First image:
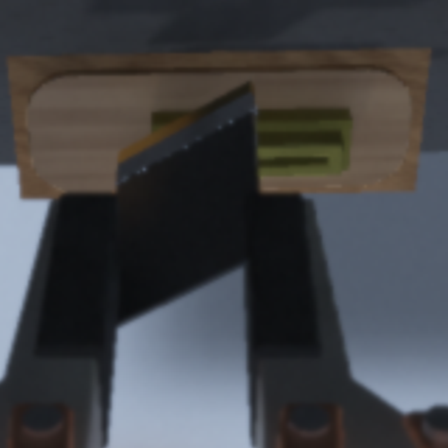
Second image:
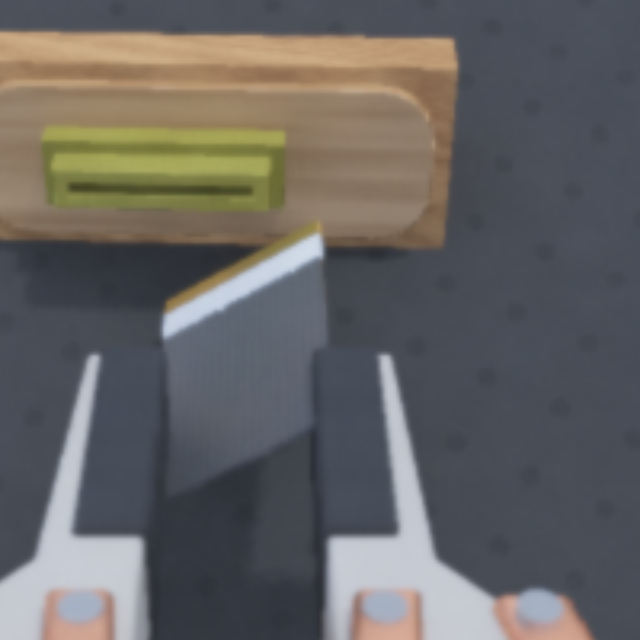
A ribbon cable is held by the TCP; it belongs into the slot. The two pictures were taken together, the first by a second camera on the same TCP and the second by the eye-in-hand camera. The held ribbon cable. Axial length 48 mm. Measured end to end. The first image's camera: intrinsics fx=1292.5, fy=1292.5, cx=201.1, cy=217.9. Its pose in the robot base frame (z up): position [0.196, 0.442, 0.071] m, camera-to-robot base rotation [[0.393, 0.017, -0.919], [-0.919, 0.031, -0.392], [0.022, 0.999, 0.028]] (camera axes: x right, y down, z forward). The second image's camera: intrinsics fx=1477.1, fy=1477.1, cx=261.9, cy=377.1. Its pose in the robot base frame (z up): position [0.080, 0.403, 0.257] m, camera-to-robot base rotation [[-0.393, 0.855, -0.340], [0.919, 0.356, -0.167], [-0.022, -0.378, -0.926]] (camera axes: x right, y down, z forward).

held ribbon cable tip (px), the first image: [185, 118]
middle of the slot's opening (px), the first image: [253, 162]
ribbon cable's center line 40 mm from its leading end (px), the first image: [182, 259]
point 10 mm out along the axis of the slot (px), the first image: [257, 193]
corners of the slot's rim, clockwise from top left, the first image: [177, 160], [329, 157], [329, 164], [177, 168]
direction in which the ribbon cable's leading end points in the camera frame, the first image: [0.00, -0.57, 0.82]
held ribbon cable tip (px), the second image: [242, 264]
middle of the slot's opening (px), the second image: [160, 191]
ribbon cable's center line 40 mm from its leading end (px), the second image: [238, 425]
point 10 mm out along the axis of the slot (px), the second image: [153, 224]
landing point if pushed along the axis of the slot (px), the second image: [243, 255]
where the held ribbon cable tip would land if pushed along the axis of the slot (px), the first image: [184, 111]
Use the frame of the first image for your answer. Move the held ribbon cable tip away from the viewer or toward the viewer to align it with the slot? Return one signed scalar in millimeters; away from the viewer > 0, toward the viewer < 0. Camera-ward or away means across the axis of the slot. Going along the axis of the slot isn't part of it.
11.7
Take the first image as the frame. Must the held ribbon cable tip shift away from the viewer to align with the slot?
yes
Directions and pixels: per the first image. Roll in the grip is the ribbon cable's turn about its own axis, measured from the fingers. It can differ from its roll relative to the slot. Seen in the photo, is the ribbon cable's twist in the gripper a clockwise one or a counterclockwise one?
It's a counterclockwise twist.
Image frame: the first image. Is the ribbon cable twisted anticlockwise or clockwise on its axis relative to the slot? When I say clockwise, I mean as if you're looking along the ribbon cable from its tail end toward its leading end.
anticlockwise
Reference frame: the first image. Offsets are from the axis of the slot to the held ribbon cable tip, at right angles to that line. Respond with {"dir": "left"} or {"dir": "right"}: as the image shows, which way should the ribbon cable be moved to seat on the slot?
{"dir": "right"}
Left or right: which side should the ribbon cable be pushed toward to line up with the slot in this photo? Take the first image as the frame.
right
